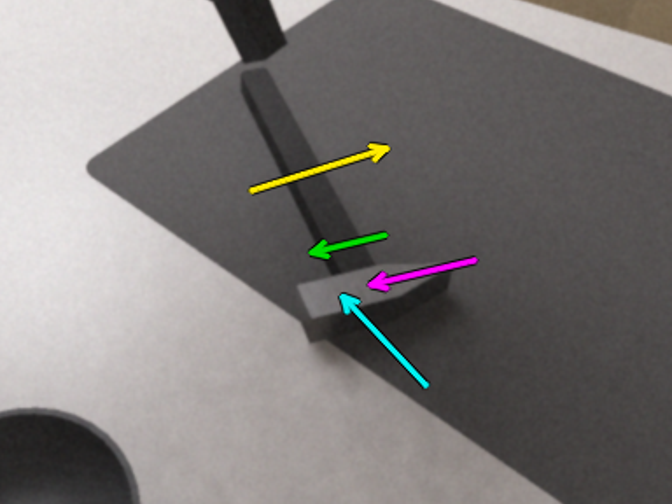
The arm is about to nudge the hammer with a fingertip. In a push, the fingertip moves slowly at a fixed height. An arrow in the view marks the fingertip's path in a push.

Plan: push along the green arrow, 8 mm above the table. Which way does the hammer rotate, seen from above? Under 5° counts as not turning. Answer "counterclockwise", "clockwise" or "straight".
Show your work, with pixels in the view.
The push goes from [385, 235] to [312, 252].
In the view, it goes mostly left.
The center of mass is at [354, 279].
The push's line passes above the center of mass.
Pushing left, above the center of mass, turns it counterclockwise.
Answer: counterclockwise
